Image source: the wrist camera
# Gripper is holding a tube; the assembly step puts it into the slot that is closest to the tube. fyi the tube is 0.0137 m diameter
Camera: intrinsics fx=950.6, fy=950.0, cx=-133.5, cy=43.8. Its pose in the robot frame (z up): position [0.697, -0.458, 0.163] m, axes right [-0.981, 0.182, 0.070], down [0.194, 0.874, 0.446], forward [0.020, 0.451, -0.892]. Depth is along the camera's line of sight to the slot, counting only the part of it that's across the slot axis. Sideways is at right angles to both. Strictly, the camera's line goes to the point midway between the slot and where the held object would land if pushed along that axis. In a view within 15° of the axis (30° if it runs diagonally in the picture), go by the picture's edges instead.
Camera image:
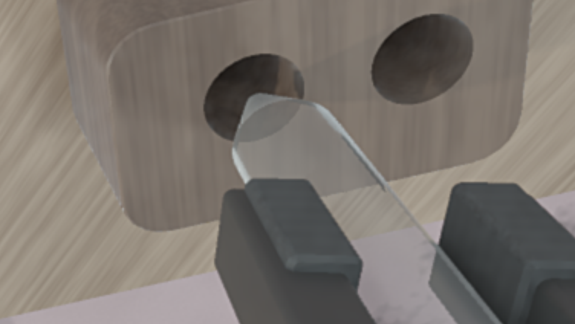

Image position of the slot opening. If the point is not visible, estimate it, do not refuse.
(254, 98)

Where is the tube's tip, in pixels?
(258, 104)

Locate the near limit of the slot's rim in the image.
(226, 67)

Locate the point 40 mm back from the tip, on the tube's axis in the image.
(373, 276)

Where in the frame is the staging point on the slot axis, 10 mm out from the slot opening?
(286, 135)

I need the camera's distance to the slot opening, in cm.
14.8 cm

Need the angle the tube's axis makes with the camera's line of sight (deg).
31°

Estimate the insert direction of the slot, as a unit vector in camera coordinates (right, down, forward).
[-0.07, -0.45, 0.89]

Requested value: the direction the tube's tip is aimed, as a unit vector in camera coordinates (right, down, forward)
[0.08, -0.39, 0.92]

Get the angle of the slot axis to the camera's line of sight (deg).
39°

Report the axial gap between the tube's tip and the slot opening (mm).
2 mm

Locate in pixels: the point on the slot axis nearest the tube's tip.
(258, 104)

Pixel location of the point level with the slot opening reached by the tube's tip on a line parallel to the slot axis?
(254, 98)

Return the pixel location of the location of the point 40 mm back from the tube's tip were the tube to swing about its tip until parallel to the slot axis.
(425, 296)

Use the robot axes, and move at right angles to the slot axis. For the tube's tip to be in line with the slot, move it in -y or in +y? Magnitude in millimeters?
0 mm

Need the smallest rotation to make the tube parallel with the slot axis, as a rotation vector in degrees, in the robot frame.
[-5, -8, 0]

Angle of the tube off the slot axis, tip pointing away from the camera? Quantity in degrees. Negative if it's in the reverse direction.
9

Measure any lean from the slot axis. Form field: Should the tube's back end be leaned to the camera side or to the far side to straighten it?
The back end should be leaned 9° to the far side.

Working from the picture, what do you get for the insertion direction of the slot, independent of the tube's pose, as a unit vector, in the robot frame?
[0.00, 0.00, -1.00]

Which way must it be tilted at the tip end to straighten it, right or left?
left

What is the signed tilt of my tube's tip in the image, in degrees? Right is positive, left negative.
4°

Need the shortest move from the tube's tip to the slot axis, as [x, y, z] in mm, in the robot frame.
[0.0, 0.0, 0.0]

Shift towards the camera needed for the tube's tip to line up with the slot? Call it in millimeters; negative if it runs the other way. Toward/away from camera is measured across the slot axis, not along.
0

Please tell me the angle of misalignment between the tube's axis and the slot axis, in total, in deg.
9°
